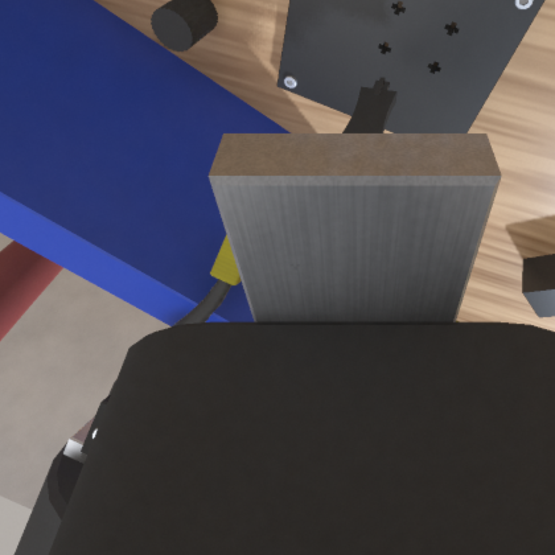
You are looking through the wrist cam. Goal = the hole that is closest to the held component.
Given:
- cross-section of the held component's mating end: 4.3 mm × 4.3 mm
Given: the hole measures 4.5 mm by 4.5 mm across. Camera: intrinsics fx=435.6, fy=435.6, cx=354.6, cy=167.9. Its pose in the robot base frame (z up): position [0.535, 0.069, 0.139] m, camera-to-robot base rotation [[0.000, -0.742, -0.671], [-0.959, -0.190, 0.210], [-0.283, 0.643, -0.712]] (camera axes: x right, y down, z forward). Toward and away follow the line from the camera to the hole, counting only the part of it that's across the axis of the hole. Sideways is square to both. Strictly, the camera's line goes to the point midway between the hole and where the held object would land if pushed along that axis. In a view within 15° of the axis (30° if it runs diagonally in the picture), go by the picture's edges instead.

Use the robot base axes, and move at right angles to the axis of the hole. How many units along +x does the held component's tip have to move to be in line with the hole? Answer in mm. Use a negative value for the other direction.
1.7
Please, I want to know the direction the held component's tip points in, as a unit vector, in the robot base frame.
[0.03, 0.04, -1.00]
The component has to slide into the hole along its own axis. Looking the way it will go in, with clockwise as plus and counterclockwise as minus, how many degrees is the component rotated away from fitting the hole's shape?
-15°
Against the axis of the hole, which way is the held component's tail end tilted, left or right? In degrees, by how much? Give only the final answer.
right, 3°
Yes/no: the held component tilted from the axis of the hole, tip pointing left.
yes
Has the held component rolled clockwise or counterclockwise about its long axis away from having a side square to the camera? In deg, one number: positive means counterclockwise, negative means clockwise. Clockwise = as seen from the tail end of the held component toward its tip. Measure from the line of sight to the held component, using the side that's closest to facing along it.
15
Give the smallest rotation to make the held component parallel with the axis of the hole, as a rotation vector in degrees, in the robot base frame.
[-3, 2, 0]
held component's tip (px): [382, 83]
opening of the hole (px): [384, 48]
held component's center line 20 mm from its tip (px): [368, 122]
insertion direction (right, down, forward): [0.28, -0.64, 0.71]
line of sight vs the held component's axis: 34°
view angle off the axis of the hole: 29°
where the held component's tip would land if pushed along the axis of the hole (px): [396, 54]
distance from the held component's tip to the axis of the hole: 4.4 mm
